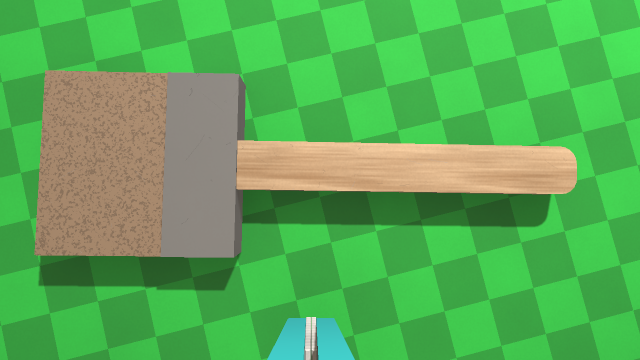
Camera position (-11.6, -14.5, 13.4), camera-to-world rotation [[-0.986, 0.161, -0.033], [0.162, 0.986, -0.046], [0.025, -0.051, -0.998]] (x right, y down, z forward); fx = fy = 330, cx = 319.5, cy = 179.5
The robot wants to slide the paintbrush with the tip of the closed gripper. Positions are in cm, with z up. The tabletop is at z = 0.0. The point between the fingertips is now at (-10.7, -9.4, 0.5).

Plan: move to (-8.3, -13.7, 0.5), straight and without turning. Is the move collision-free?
No

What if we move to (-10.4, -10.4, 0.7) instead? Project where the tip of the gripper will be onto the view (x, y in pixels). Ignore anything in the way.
(298, 309)

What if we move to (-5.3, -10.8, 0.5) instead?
(164, 319)
